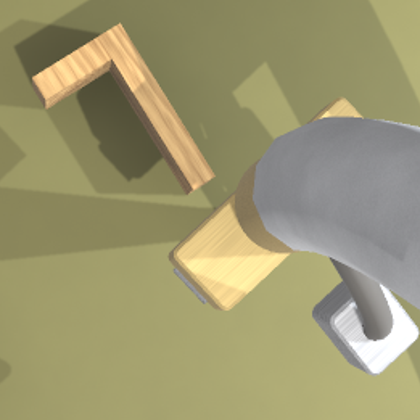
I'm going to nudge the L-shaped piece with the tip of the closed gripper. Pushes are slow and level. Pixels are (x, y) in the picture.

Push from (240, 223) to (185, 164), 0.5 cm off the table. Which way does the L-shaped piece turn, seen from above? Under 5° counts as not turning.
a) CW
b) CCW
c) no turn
c
